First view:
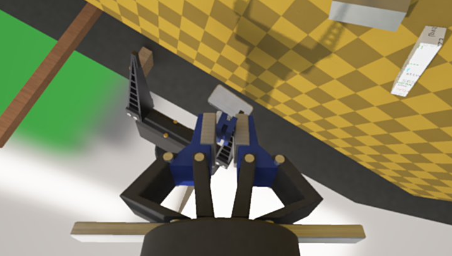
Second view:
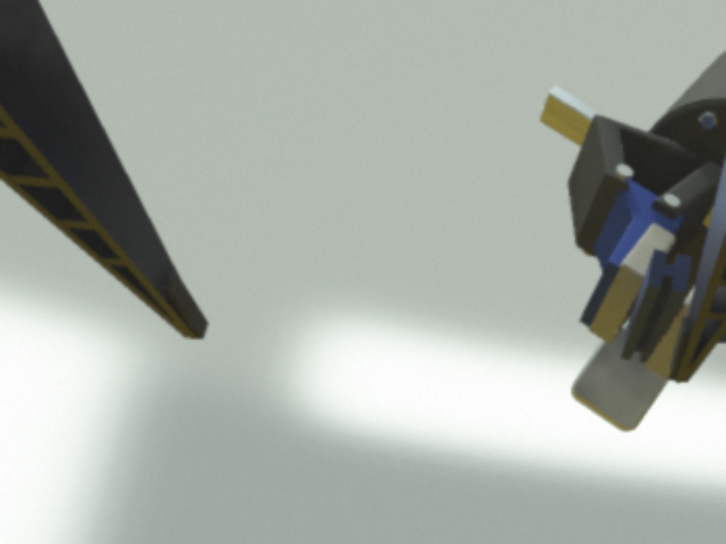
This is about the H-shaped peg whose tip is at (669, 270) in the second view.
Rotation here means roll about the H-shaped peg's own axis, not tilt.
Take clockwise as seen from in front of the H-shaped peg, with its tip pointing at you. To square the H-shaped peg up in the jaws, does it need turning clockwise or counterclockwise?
Clockwise
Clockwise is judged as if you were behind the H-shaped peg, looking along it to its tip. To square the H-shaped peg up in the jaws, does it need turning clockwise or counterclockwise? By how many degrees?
Counterclockwise, 21.6 degrees
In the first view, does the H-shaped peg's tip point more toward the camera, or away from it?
Away
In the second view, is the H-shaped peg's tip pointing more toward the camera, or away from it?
Toward
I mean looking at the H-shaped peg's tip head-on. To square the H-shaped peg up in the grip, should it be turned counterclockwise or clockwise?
Clockwise
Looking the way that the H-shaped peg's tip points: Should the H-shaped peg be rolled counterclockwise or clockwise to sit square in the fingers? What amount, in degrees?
Counterclockwise, 21.6 degrees
